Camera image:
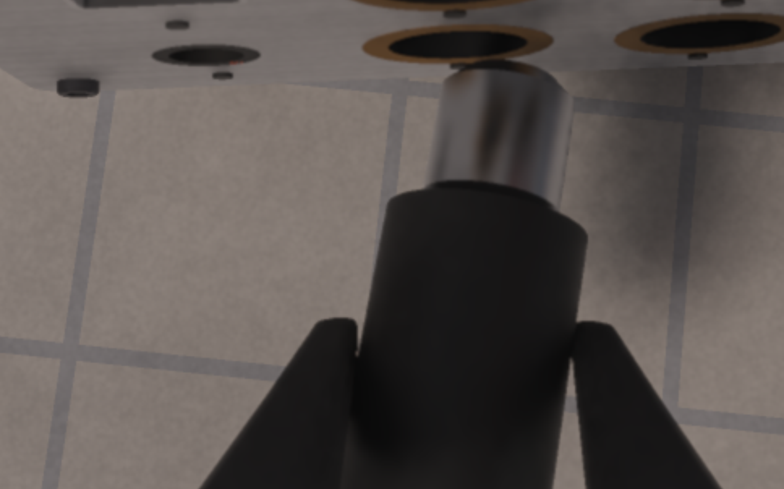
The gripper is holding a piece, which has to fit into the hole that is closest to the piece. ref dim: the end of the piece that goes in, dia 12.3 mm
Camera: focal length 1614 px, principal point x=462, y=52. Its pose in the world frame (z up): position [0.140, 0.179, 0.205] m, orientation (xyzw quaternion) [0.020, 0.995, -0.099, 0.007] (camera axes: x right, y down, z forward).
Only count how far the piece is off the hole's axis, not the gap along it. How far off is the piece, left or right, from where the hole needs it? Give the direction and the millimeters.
4.7 mm right
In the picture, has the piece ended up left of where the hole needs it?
No
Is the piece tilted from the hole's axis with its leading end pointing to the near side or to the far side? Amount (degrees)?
Far side, 12°
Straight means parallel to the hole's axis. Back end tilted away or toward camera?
toward
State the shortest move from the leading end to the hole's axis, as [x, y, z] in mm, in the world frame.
[4.7, 0.0, -0.2]
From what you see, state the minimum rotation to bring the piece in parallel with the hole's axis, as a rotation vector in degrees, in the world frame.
[-12, 0, 12]
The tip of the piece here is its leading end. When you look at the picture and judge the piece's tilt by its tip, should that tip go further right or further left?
The tip should go further left.
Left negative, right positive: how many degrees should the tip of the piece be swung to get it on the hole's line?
-11°
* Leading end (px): x=511, y=78
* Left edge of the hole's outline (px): x=388, y=47
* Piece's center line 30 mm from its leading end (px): x=456, y=404
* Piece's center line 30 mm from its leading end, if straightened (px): x=526, y=415
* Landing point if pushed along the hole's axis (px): x=509, y=42
